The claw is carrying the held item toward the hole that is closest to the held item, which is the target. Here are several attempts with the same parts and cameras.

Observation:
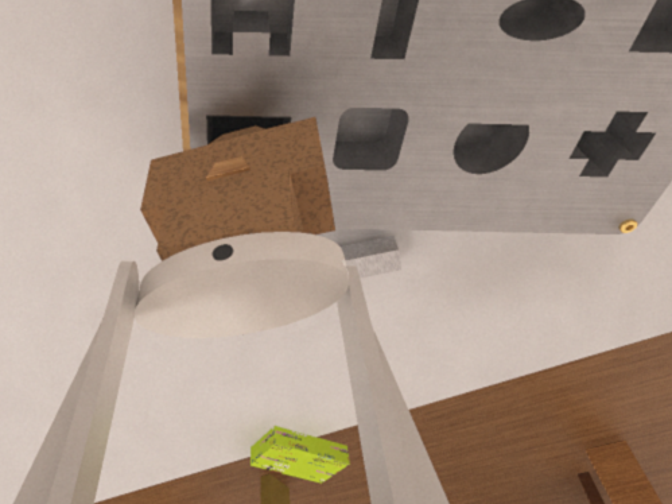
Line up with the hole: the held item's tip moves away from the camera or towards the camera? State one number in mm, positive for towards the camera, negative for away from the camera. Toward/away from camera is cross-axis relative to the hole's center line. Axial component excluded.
-1
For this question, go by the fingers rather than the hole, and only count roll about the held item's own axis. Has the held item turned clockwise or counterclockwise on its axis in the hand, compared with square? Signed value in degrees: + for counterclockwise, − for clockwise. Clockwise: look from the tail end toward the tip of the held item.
17
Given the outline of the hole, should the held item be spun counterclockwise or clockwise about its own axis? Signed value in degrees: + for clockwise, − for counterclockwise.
17
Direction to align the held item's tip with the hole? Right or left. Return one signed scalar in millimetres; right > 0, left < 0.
3
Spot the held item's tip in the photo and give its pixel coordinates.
(241, 137)

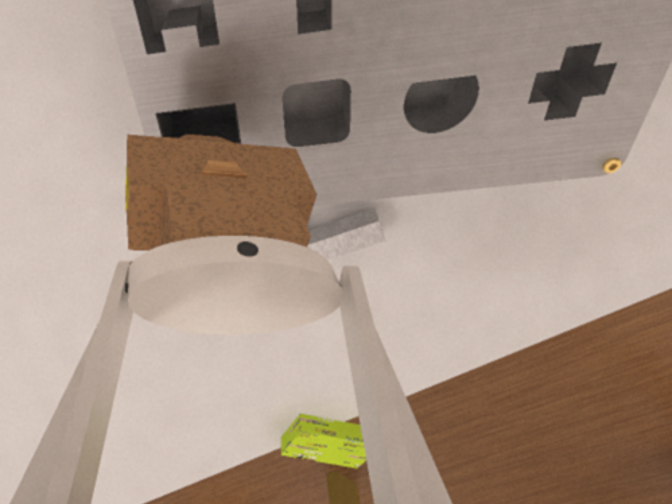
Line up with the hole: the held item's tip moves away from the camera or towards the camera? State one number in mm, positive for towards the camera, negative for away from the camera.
0
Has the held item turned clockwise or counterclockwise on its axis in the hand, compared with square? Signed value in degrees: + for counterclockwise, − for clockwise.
-9
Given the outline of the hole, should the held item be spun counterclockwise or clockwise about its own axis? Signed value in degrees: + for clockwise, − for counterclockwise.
-18
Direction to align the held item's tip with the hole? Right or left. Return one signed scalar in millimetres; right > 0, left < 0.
-2
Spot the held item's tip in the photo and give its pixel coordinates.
(202, 143)

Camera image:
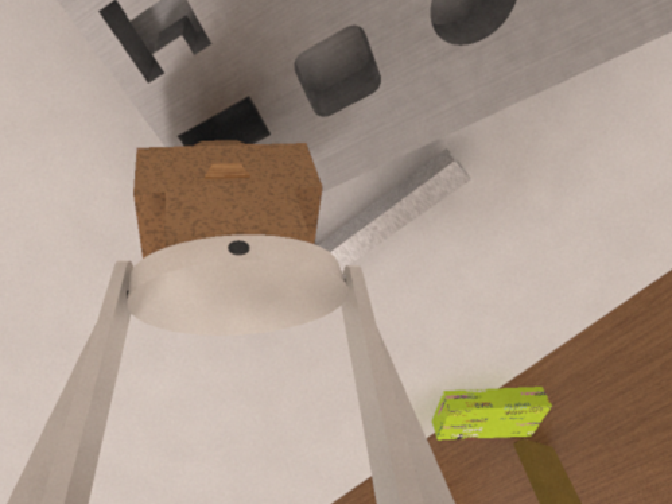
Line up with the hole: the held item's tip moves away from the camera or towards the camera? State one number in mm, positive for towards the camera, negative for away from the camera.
4
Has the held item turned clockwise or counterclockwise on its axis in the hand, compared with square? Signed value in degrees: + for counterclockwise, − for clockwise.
0
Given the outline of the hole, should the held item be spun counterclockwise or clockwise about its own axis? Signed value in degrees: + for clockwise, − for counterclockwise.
-30
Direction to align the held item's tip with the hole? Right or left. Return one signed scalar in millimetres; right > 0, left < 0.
2
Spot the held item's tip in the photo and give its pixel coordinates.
(219, 148)

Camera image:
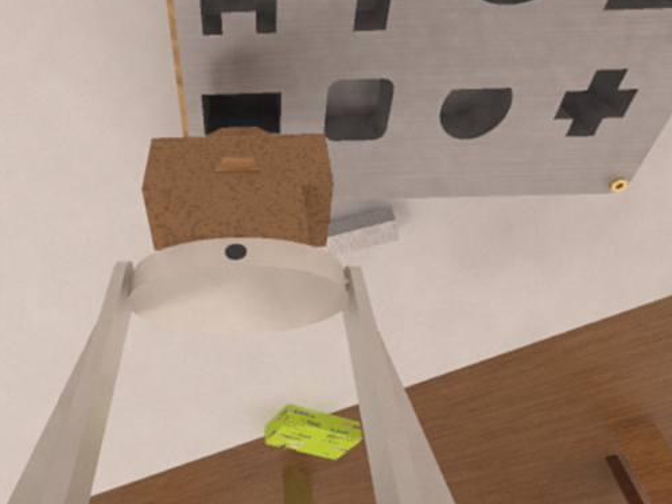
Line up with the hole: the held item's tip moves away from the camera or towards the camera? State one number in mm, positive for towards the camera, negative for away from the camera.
0
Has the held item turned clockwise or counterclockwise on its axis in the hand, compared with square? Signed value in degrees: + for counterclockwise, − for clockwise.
3
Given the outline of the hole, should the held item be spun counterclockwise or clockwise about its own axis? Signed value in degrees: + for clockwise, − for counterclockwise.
0
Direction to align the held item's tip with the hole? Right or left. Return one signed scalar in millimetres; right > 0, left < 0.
1
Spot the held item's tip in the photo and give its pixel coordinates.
(239, 134)

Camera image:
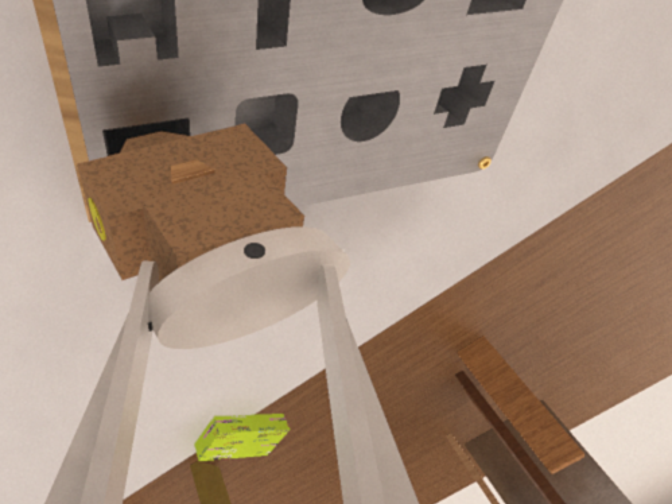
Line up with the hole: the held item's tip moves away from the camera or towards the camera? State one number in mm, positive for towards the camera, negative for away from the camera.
-3
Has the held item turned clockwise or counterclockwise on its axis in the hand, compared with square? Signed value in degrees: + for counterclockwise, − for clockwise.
0
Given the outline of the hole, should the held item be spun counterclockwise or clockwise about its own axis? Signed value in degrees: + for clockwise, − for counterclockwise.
0
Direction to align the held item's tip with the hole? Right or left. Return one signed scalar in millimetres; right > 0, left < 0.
1
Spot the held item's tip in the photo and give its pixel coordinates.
(145, 143)

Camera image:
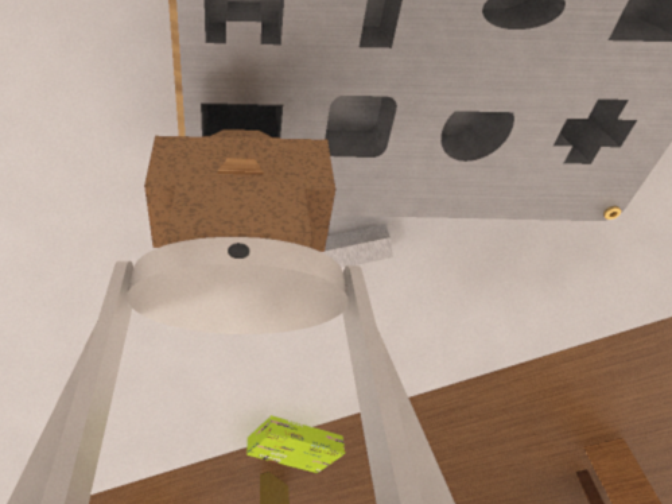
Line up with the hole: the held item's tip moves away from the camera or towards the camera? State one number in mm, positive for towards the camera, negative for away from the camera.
0
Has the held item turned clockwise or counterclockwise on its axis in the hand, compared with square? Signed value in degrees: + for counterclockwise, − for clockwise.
0
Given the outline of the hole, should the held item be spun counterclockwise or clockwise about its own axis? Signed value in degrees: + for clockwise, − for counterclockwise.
0
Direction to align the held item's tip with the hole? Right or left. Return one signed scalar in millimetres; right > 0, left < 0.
0
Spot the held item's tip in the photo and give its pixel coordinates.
(241, 137)
